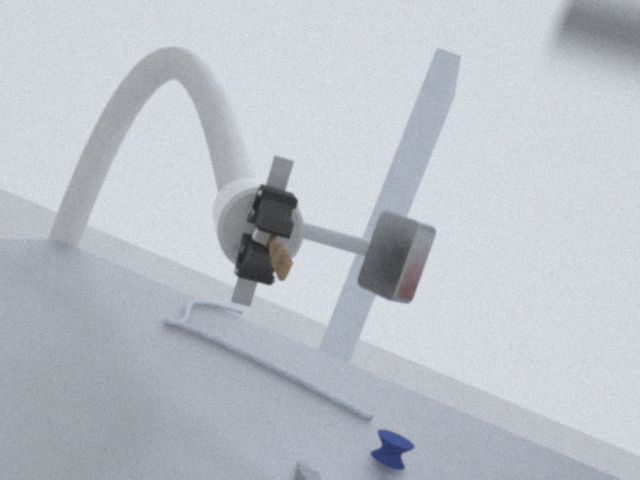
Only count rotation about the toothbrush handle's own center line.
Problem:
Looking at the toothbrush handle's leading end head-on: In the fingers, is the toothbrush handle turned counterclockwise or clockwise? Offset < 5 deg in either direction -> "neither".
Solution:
clockwise
